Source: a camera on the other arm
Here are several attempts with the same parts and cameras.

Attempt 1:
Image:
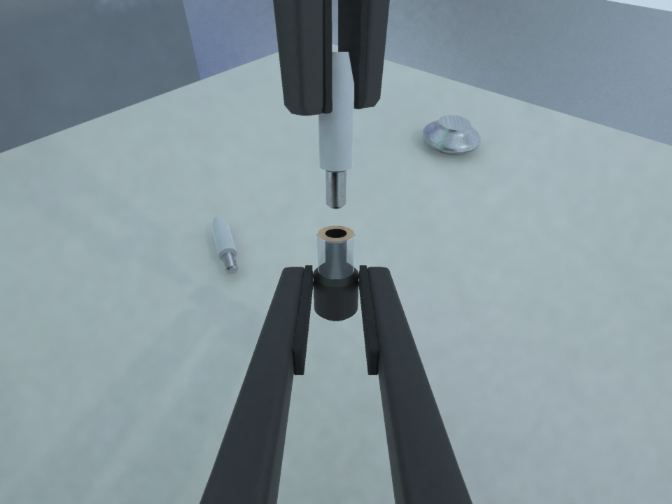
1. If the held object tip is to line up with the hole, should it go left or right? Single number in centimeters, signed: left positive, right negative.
0.00
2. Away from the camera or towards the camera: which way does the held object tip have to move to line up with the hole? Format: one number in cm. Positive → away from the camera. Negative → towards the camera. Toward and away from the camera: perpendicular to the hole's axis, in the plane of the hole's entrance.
0.00
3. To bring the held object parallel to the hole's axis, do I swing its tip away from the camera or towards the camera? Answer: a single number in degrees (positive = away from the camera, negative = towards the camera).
0

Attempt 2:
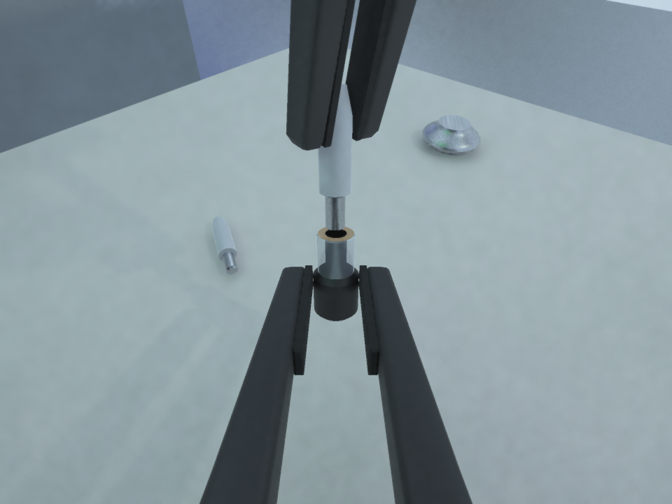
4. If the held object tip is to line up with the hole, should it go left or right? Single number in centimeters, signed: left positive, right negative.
-0.02
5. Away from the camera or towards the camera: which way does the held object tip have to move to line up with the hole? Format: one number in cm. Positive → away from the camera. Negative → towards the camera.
0.01
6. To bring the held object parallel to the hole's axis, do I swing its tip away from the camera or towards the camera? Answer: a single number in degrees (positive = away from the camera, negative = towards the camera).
0

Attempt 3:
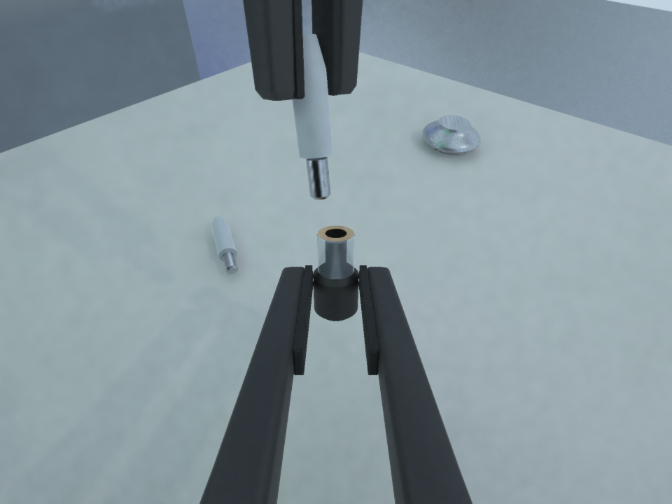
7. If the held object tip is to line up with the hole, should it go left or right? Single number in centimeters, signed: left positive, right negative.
-0.40
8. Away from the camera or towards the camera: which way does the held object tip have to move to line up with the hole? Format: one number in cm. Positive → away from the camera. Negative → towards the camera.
0.23
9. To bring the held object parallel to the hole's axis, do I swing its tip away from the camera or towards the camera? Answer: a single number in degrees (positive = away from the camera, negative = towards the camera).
5

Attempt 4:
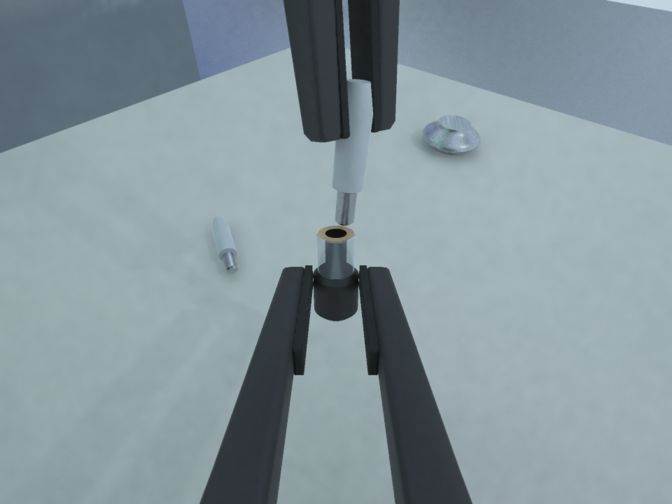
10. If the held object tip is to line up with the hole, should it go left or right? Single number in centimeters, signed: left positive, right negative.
0.23
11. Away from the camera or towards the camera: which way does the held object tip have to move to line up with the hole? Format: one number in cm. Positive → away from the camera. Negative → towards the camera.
-0.20
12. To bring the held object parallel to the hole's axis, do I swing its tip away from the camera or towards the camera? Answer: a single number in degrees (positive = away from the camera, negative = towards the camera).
-4

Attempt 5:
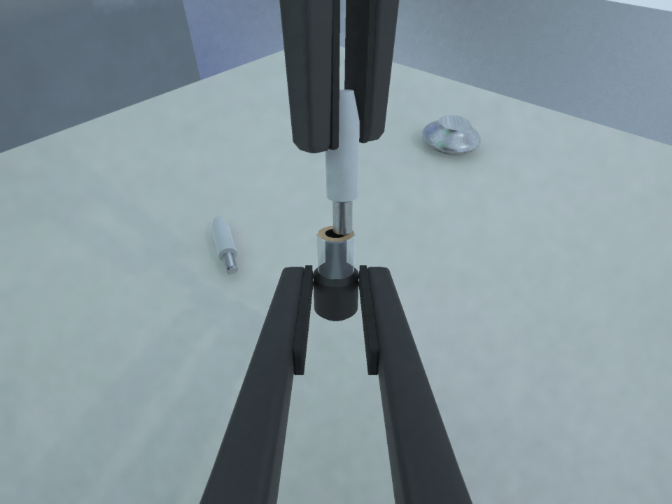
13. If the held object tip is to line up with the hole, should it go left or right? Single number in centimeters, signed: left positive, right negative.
0.19
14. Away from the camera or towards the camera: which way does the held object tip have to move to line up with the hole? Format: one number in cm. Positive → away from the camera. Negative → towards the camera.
0.01
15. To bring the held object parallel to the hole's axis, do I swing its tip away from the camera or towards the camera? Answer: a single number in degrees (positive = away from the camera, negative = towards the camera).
0

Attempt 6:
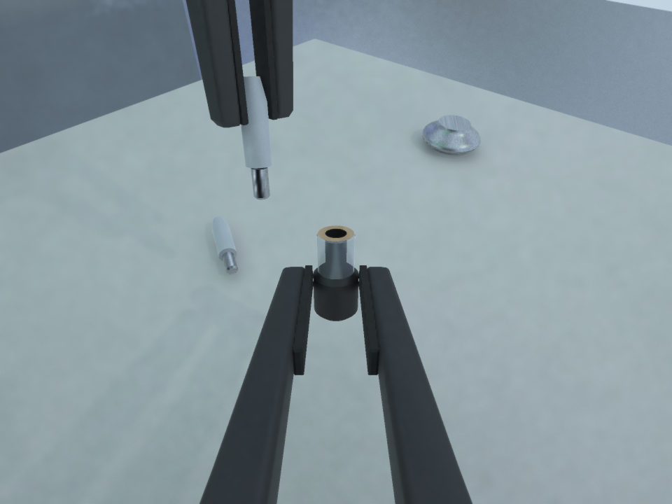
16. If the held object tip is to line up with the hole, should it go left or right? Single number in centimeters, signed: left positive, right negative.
-2.20
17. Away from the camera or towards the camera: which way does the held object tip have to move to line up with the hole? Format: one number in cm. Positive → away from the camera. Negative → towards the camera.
-2.65
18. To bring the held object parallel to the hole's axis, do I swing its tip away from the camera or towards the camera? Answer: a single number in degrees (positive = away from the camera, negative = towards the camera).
4
